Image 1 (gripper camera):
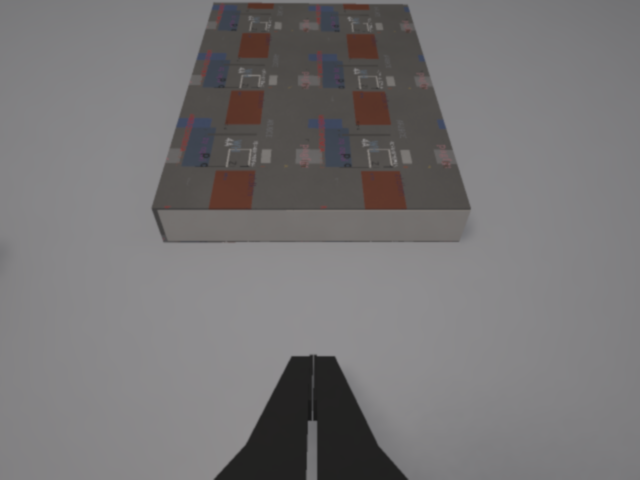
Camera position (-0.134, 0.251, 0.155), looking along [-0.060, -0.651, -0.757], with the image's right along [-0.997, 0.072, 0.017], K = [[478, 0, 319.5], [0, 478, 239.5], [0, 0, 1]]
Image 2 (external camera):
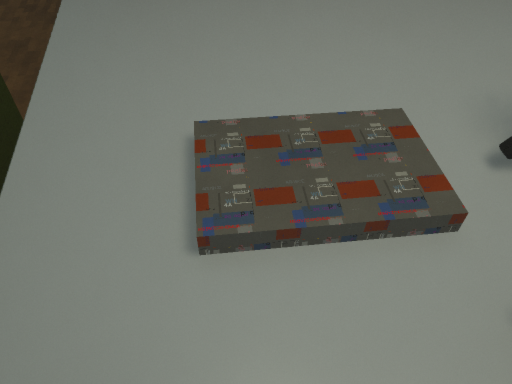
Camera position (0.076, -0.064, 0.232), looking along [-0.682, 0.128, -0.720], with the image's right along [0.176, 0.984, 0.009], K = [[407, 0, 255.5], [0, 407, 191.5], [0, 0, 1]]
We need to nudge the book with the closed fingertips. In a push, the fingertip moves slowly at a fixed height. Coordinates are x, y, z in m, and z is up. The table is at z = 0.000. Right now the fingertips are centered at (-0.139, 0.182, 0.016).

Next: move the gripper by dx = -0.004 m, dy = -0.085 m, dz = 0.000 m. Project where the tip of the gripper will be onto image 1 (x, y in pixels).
(311, 181)

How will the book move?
It slides along with almost no turn.
